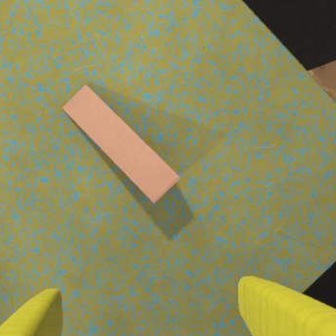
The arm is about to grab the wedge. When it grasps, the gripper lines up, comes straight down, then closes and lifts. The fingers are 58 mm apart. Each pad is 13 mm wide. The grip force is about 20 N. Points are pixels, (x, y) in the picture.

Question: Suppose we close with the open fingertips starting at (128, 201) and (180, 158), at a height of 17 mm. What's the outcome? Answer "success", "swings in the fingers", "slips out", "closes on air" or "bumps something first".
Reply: success
